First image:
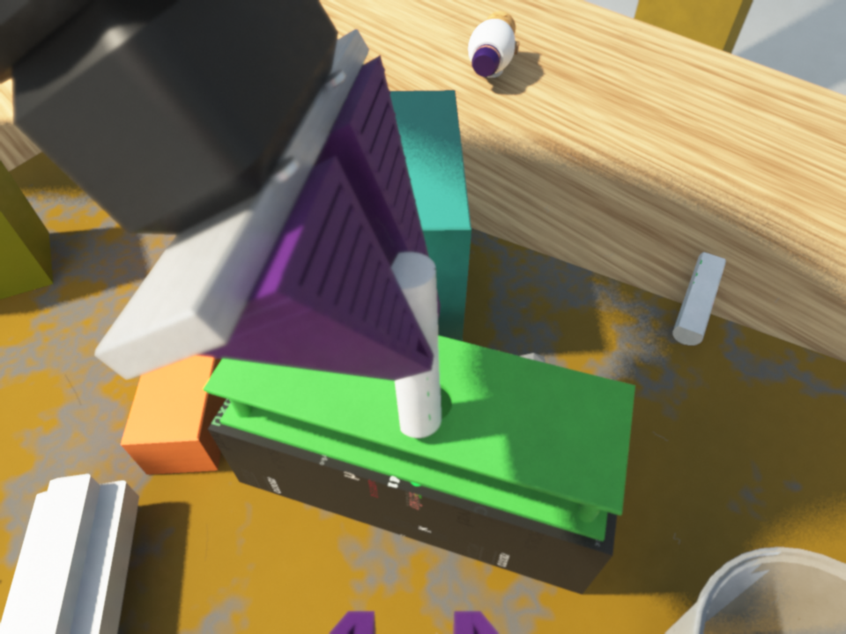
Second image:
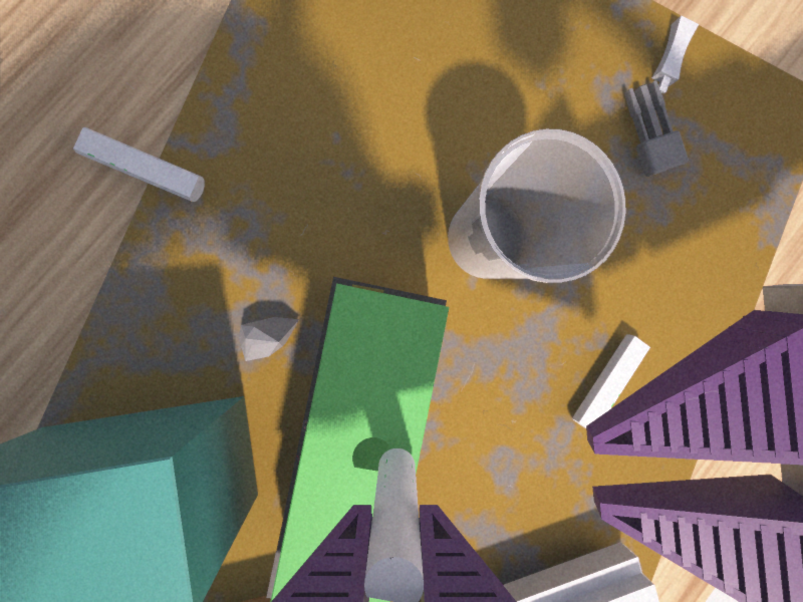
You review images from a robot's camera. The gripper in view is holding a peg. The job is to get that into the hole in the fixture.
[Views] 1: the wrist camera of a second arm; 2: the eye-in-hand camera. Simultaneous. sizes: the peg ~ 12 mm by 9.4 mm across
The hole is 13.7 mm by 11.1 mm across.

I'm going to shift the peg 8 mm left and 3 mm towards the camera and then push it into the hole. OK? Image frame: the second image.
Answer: Not yet. Tilt the peg's rear end 7° right and 2° towards the camera, pivoting on its tip. Then make that move, and slide it straight in.

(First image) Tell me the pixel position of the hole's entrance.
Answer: (428, 401)

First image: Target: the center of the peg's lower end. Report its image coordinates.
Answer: (419, 418)

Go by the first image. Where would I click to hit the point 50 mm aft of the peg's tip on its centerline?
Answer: (407, 275)

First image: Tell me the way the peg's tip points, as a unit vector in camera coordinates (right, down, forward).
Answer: [0.04, 0.72, 0.69]

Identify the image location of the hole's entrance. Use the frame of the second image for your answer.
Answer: (372, 457)

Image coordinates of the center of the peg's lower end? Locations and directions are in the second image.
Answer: (396, 465)

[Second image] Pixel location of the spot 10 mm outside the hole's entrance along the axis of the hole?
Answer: (373, 470)

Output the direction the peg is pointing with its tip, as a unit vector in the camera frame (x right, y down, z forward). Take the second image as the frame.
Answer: [0.00, -0.05, 1.00]

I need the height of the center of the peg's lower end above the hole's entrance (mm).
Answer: 4 mm

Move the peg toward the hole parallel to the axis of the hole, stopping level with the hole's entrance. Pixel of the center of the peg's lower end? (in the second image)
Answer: (395, 461)

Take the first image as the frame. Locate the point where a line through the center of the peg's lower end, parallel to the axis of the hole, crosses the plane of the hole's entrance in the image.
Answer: (419, 425)

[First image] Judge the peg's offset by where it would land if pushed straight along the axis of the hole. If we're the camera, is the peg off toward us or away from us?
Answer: toward us

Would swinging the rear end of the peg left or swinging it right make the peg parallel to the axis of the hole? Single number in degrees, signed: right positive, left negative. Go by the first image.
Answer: +2

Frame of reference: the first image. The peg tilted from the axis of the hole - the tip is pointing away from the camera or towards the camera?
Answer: Towards

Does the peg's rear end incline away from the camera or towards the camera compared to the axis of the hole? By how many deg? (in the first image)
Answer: Away, 6°
